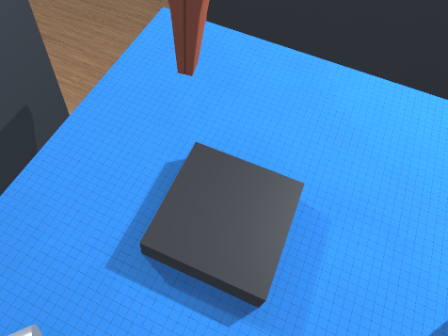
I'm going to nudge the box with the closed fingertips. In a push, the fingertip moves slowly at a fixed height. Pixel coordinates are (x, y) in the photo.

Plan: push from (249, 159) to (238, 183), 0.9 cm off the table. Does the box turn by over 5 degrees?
No.
